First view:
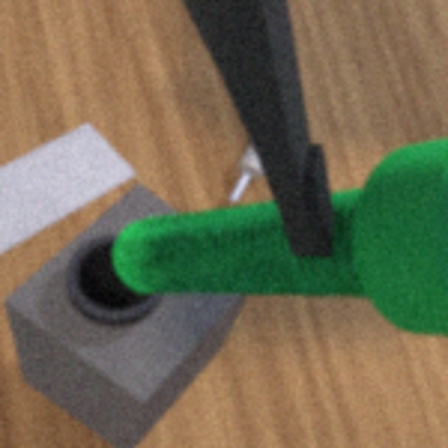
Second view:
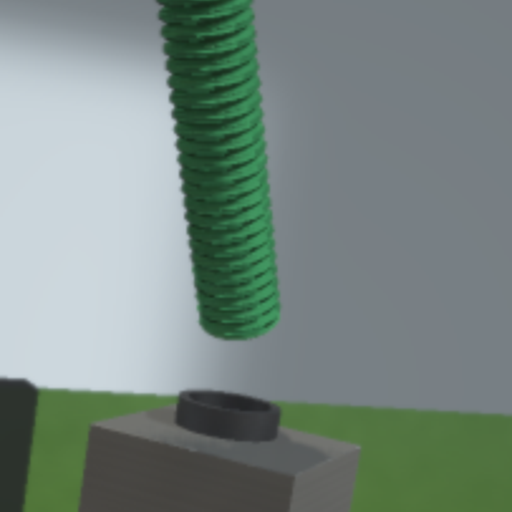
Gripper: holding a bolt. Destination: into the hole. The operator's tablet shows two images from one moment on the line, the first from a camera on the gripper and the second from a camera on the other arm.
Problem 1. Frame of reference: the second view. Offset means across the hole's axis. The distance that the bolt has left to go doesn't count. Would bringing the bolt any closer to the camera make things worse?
Yes
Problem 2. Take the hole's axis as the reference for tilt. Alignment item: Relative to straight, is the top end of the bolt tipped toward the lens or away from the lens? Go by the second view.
The top end is tipped 26° toward the lens.
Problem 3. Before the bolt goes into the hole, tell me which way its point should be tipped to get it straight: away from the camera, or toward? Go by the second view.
Toward
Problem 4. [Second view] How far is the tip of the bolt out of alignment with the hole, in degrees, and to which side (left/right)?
13 degrees, right
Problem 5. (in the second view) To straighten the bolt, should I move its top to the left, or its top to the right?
Top to the right
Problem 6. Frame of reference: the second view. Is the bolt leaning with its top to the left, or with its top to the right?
Top to the left
